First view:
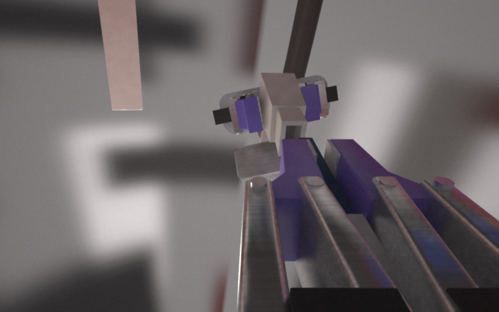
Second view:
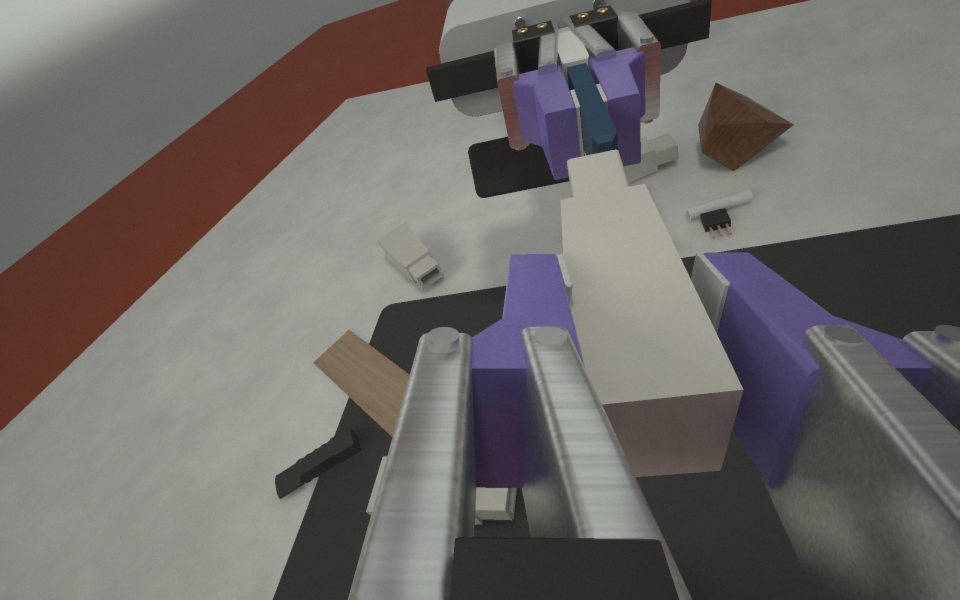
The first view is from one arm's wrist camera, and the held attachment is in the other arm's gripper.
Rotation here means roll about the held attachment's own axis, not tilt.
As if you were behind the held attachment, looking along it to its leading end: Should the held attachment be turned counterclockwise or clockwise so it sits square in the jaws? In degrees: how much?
12.7 deg clockwise
